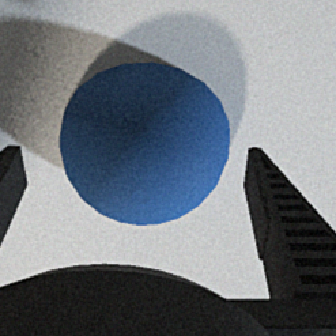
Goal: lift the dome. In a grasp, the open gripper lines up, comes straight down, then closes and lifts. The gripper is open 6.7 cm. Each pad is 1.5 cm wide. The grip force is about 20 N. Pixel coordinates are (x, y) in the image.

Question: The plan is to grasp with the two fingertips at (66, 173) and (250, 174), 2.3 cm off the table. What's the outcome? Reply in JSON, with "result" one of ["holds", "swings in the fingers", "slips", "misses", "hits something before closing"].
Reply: {"result": "slips"}
